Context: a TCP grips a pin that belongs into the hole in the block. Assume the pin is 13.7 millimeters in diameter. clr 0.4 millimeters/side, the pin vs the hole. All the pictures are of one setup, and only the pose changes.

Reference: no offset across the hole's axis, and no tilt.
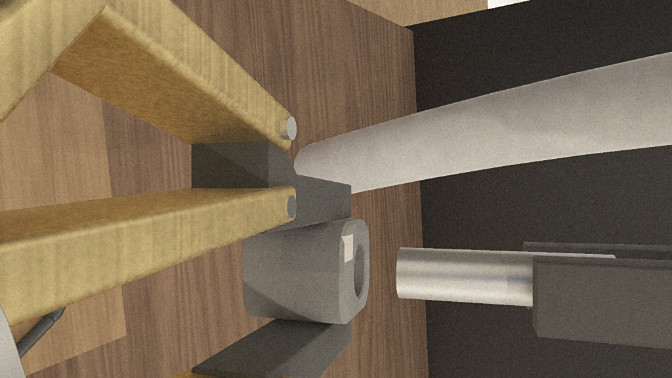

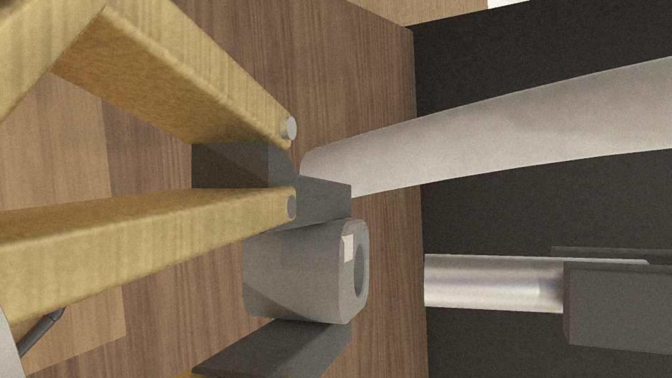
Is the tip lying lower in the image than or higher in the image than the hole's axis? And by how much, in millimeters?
Lower, 1.6 mm
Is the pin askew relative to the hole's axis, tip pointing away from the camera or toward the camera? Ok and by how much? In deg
Toward, 3°
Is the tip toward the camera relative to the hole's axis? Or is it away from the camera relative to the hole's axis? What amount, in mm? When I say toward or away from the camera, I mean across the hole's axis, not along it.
Toward, 2.3 mm
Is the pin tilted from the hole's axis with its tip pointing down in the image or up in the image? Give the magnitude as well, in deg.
Down, 1°
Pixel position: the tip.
[425, 279]
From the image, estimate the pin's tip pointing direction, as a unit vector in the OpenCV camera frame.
[-0.98, 0.00, 0.22]
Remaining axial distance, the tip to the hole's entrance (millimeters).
18.2 mm

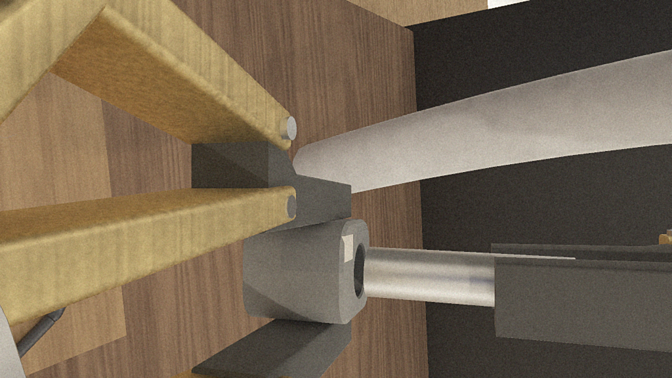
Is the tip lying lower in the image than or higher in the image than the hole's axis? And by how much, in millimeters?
Lower, 0.1 mm
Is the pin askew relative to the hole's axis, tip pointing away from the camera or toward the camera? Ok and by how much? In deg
0°
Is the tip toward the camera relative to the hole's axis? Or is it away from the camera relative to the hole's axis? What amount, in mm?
0.0 mm
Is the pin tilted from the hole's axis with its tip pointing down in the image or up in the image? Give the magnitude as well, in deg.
Up, 1°
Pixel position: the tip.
[368, 271]
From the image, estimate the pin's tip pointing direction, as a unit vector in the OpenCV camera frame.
[-0.96, -0.02, 0.27]
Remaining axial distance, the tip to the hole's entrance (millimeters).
2.4 mm

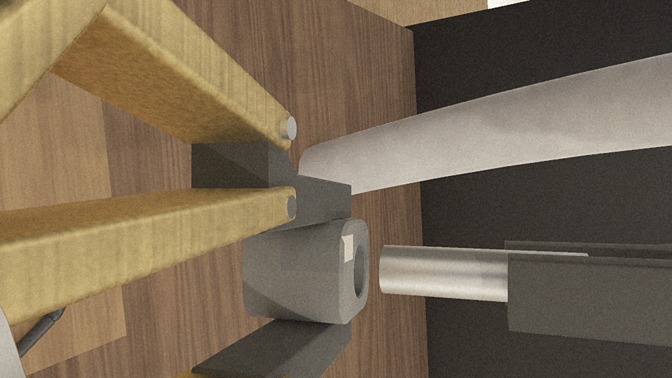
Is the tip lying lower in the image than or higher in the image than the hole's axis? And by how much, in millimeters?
Higher, 0.8 mm
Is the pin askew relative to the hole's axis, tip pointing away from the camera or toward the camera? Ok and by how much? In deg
Away, 2°
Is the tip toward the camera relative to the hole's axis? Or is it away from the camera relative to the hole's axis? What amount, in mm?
Away, 5.1 mm
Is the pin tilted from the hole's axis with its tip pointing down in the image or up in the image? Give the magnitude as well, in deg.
Up, 1°
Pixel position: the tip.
[384, 268]
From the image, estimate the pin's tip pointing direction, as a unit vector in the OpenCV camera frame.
[-0.95, 0.00, 0.32]
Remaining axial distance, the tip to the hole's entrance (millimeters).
6.0 mm

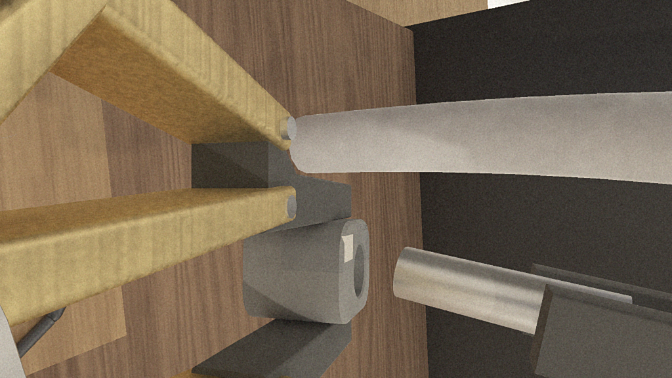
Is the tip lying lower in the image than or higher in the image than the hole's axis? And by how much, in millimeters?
Higher, 0.2 mm
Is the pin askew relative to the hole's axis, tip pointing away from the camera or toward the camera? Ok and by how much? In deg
Away, 9°
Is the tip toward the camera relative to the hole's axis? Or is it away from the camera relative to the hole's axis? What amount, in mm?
Toward, 2.6 mm
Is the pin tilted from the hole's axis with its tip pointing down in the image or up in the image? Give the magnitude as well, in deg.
Up, 11°
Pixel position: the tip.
[402, 271]
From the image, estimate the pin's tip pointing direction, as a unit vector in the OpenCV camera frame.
[-0.88, -0.16, 0.44]
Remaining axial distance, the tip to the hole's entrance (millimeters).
12.2 mm
